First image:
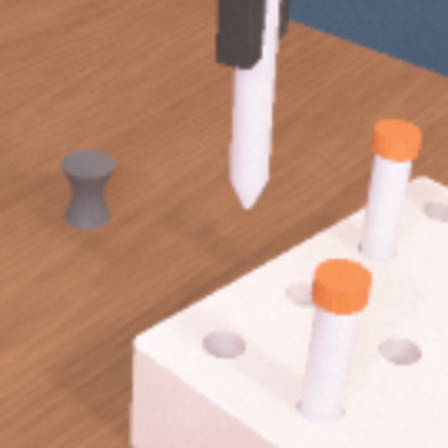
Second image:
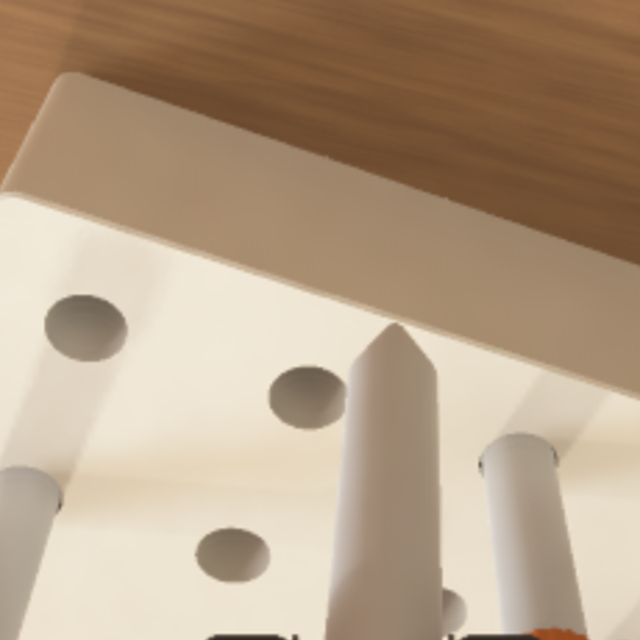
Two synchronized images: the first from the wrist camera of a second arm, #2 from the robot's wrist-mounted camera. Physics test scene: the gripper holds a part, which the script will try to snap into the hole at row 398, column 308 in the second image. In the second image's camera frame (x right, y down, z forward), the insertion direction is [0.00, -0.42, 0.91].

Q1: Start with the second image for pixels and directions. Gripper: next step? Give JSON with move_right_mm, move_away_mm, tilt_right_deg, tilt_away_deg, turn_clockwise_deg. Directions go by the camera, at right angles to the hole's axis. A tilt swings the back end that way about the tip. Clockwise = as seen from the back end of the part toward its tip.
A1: {"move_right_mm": -12.2, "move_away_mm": 25.9, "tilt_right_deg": 2, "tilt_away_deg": 2, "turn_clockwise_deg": 0}
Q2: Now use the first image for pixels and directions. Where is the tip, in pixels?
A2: [247, 205]
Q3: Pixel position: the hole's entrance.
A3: [305, 294]
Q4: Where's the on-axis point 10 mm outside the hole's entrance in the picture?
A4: [309, 267]
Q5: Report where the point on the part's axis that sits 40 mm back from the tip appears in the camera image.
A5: [253, 91]
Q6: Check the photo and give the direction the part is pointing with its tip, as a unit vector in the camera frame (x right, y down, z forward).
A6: [-0.05, 0.85, 0.53]
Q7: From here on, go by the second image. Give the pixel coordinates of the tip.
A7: [394, 331]
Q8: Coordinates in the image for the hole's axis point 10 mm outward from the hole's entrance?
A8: [305, 443]
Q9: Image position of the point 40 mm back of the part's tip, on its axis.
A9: [386, 560]
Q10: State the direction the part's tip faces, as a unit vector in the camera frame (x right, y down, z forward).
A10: [0.04, -0.40, 0.92]
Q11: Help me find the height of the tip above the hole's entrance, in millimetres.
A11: 16.8 mm
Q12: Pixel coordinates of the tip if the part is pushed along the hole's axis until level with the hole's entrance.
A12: [392, 260]
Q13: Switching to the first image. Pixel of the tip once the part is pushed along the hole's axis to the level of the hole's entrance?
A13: [242, 250]
